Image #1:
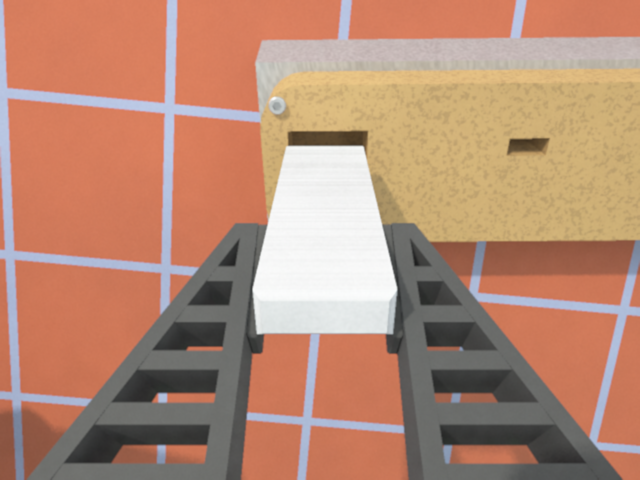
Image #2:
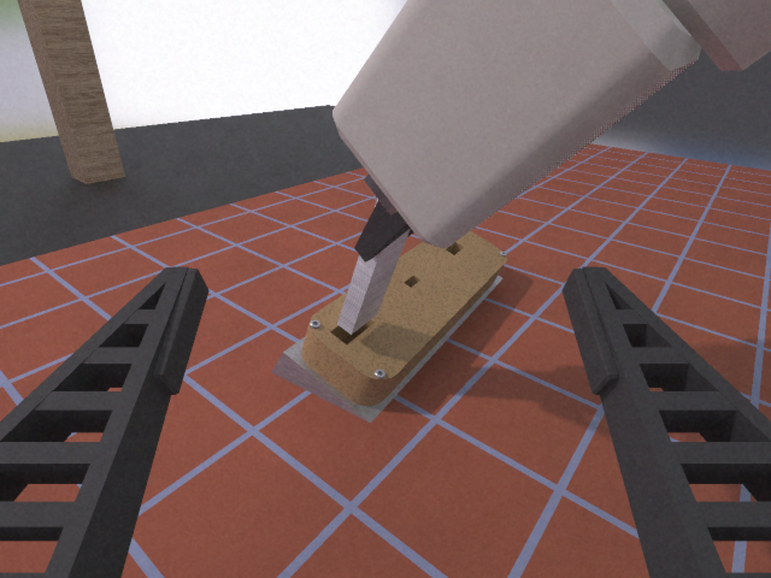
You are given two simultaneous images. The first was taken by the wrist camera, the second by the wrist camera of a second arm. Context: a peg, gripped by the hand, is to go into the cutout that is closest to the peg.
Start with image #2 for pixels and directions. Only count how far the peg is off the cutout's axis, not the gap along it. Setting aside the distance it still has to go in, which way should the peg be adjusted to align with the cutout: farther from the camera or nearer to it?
Farther
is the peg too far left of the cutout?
no
